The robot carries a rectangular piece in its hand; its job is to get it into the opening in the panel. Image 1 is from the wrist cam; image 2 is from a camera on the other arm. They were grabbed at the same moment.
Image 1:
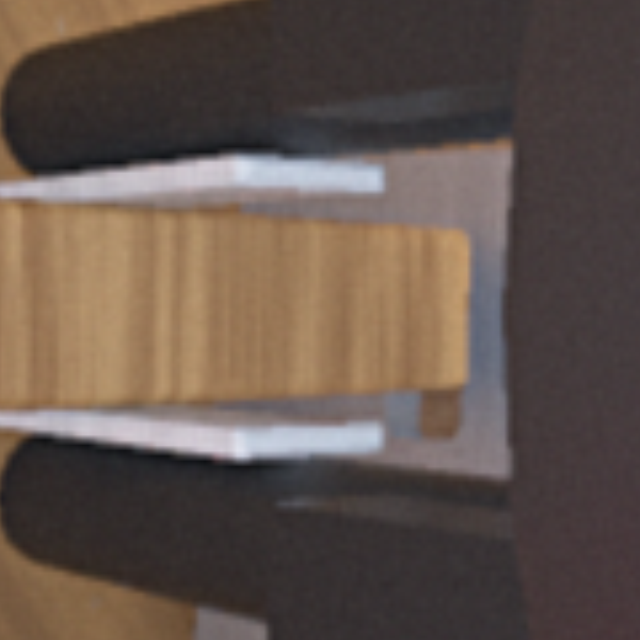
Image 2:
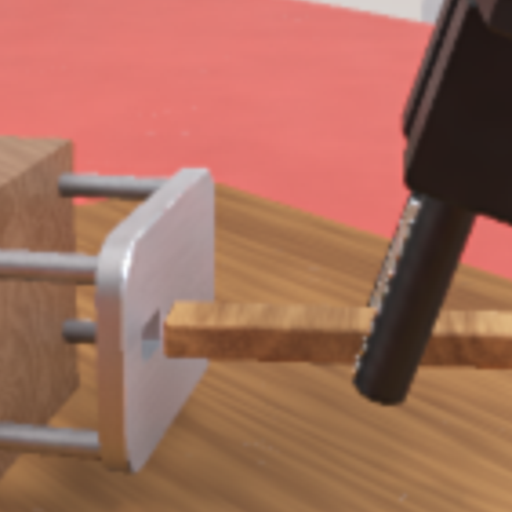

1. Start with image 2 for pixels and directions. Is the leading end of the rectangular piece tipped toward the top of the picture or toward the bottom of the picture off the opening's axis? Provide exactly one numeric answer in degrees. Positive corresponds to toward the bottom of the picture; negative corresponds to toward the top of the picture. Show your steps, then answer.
Leading end at [168, 329]
50 mm back along its center line: [457, 338]
If it were straight, that would be at [456, 350]
The difference has a component of 11.6 px toward the top of the picture
At about 5.91 px/mm, that's 11.6 / 5.91 = 2.0 mm
Its tail end leans asin(2.0 / 50) = 2° that way, so its leading end points toward the bottom of the picture
Answer: 2
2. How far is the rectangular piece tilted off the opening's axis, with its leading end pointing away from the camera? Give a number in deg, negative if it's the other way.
-5
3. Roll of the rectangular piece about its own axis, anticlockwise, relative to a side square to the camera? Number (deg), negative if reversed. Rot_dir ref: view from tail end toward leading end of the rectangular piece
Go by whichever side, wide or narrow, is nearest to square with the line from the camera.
19
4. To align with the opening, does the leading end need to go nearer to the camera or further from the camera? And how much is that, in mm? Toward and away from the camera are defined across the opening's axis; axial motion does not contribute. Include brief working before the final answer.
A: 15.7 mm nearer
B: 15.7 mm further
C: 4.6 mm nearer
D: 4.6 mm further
Image 2: leading end at [168, 329], opening at [151, 336]
Image 1: leading end at [434, 308], opening at [427, 361]
Let g be the gap along the axis, d the offset away from image 2's camera, and s the offset downward in image 2
s ≈ -1.5 mm
In image 2 it looks 2.8 mm out along the axis: 0.97 g + 0.25 d = 2.8
In image 1 it looks -4.1 mm across the axis (down is positive): 0.97 d - 0.22 s = -4.1
Solving: g = 4.1 mm, d = -4.6 mm
Answer: D
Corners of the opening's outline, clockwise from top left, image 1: [395, 283], [469, 283], [459, 441], [384, 437]
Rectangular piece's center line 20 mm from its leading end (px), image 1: [282, 307]
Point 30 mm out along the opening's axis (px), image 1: [192, 323]
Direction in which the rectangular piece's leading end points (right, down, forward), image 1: [0.68, 0.00, 0.73]
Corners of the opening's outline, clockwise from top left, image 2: [160, 306], [160, 344], [142, 367], [142, 328]
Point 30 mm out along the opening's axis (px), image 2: [319, 348]
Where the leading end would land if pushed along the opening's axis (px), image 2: [145, 327]
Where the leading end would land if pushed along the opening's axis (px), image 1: [460, 314]
